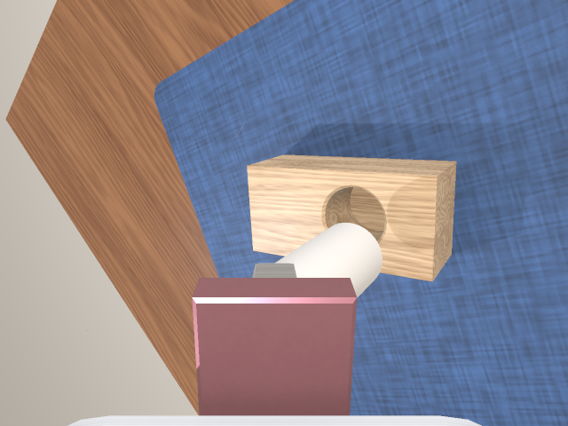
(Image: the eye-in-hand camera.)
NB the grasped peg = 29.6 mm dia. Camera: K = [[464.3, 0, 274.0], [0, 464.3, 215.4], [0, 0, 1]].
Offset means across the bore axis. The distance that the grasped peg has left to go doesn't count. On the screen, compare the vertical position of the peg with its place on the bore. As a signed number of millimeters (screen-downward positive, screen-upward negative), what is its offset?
+7 mm
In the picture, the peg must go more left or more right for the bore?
More left
